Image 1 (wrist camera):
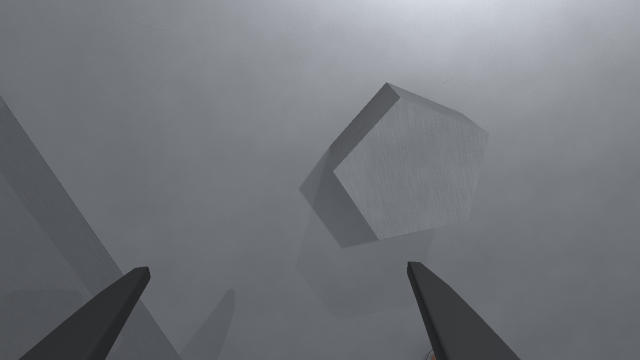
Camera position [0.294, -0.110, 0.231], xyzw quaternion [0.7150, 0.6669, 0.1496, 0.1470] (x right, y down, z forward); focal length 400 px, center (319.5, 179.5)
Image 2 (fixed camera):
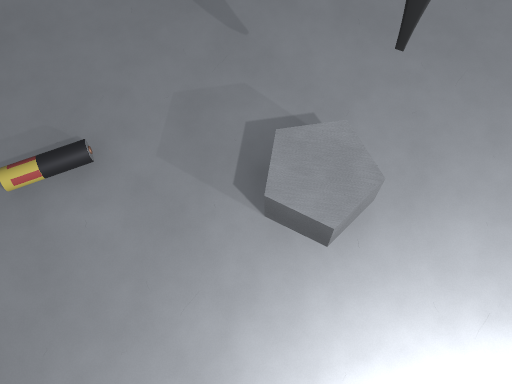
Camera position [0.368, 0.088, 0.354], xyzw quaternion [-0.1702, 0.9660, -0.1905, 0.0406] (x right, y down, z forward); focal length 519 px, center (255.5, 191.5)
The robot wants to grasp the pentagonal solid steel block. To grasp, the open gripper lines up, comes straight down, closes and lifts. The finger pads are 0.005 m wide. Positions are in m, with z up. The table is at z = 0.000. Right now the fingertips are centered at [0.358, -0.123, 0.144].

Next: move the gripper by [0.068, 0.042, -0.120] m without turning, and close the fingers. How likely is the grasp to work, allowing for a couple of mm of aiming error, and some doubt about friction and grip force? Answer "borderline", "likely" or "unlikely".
unlikely
